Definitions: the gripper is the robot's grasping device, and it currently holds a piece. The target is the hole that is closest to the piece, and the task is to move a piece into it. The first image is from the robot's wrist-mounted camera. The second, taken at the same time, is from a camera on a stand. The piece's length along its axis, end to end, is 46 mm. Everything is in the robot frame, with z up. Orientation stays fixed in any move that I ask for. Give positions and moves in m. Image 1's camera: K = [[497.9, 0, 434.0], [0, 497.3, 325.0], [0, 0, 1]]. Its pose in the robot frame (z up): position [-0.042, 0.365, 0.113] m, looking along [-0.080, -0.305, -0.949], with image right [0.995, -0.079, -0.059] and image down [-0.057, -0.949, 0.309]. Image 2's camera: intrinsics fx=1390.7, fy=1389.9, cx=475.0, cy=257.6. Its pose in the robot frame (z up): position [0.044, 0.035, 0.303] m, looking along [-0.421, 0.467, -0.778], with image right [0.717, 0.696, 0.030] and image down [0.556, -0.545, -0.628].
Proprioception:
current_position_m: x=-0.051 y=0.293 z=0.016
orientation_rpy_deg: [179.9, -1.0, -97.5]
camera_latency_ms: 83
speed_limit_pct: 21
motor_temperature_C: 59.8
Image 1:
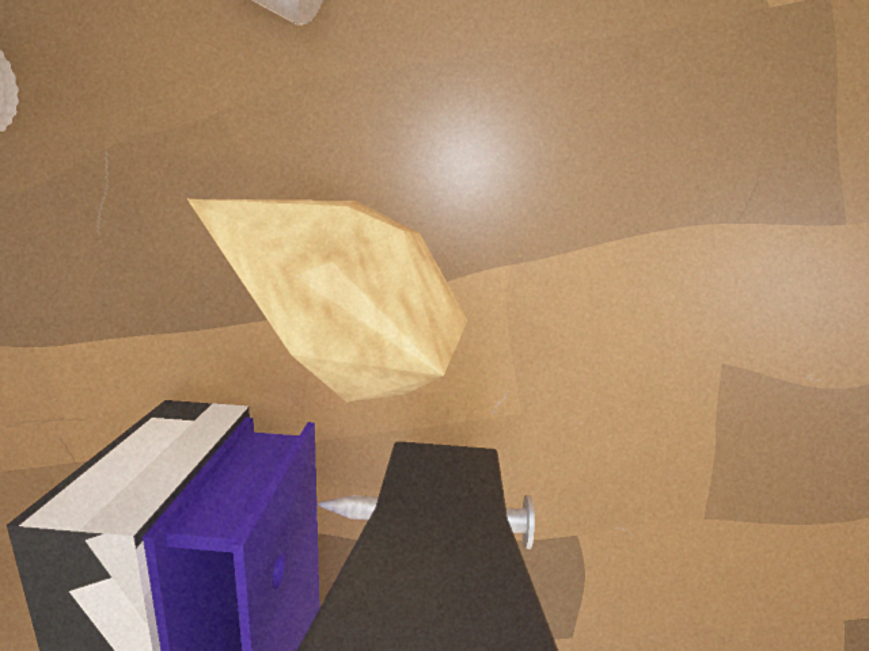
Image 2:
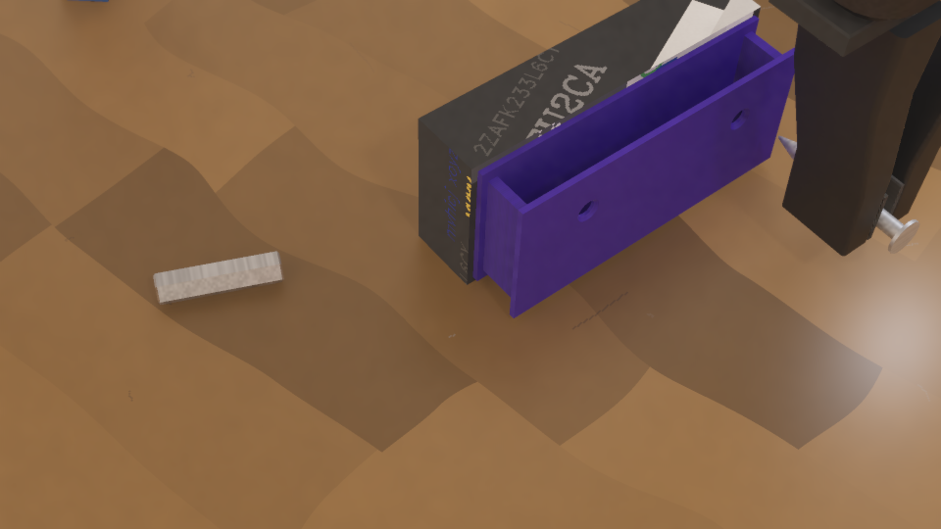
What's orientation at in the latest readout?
[179.9, -1.0, -97.5]

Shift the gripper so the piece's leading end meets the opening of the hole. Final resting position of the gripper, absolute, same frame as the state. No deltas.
x=-0.059 y=0.283 z=0.024
